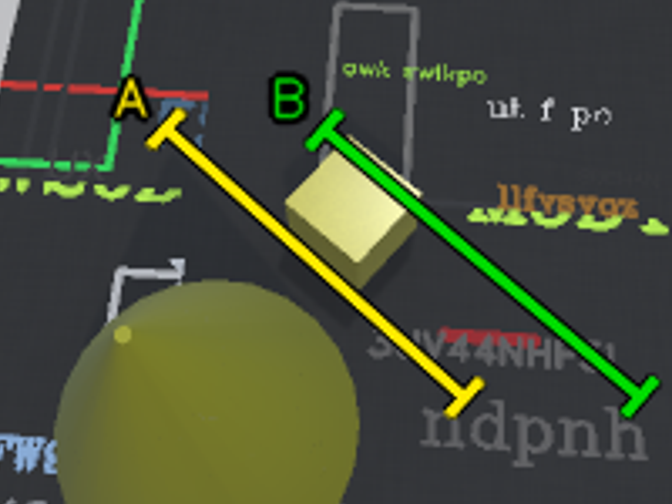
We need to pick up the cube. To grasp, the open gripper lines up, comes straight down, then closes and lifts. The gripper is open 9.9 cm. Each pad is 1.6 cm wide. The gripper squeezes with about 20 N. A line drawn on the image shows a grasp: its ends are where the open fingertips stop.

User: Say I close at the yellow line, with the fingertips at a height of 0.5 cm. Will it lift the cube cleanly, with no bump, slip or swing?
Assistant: Yes
